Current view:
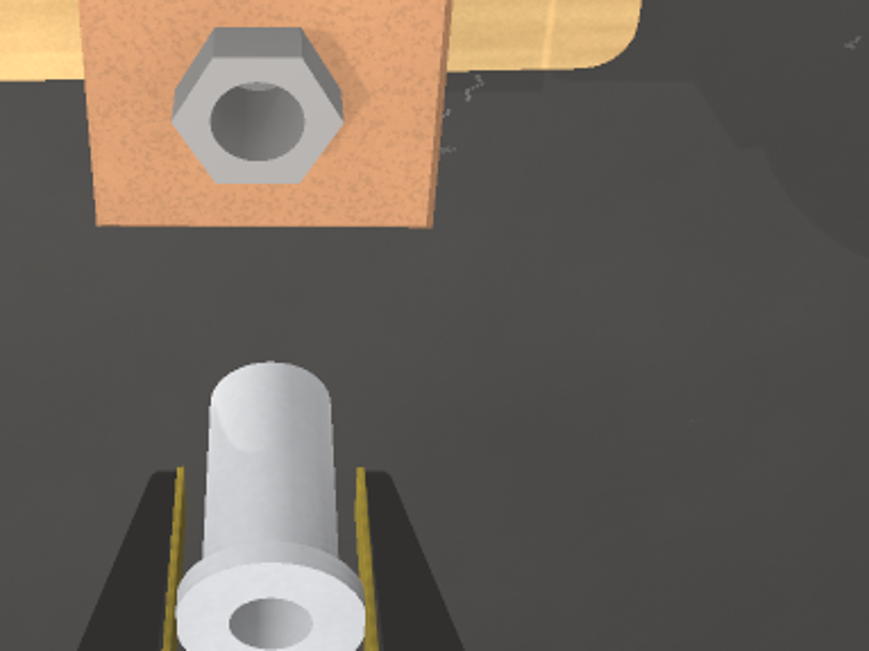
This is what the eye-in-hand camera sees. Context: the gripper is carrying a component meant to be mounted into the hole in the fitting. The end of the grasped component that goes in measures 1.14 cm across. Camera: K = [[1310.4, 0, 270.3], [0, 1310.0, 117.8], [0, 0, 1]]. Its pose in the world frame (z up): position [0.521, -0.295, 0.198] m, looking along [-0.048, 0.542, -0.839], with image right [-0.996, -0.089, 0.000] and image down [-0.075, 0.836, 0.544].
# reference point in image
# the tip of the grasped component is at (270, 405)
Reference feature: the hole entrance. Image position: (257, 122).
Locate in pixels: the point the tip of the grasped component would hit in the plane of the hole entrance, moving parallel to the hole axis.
(270, 101)

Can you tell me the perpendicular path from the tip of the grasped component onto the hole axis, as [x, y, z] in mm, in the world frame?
[1.4, 3.5, 0.0]

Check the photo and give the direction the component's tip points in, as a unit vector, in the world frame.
[0.00, -0.02, -1.00]

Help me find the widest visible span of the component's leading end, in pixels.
120

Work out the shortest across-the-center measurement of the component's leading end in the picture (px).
84

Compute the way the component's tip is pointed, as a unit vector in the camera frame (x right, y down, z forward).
[0.00, -0.56, 0.83]

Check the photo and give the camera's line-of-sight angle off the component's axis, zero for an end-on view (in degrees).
46

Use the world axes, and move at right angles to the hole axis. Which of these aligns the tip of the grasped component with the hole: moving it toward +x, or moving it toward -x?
+x

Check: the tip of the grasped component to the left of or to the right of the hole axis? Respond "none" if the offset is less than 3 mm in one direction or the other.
none

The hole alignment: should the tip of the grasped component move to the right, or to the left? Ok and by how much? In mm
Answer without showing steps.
2 mm left

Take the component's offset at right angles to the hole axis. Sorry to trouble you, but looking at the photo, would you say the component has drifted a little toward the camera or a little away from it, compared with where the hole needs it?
toward

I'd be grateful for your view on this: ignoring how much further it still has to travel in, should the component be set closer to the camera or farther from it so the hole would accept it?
farther

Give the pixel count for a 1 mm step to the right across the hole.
7.6

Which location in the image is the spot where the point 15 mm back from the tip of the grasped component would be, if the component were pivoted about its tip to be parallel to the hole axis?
(270, 533)
